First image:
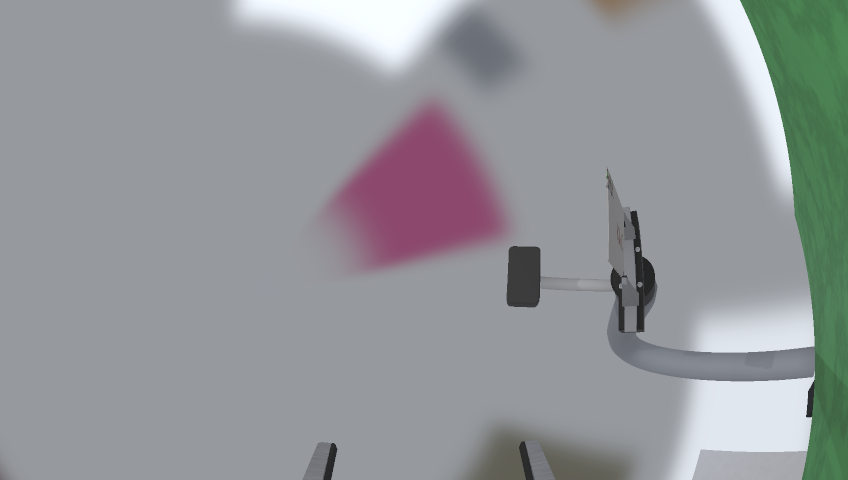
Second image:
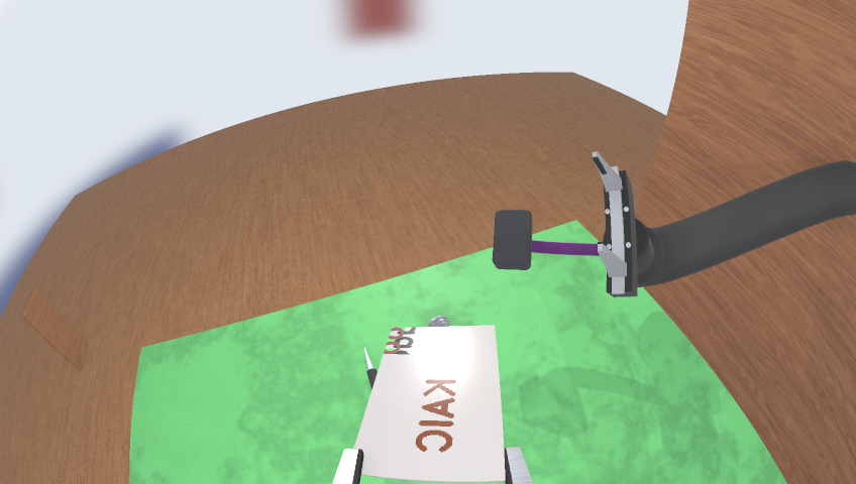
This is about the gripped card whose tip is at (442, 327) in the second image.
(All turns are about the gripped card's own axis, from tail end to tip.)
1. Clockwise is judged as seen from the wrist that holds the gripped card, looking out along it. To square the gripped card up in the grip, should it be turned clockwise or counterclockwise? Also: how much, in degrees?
Clockwise, 5 degrees

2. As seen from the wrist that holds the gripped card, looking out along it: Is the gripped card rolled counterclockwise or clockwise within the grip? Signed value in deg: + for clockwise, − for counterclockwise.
-5

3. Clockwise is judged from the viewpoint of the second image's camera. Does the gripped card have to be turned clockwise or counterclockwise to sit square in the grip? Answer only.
Clockwise

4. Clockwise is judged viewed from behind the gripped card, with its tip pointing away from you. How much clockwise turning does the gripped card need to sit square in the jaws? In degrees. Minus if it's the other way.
5
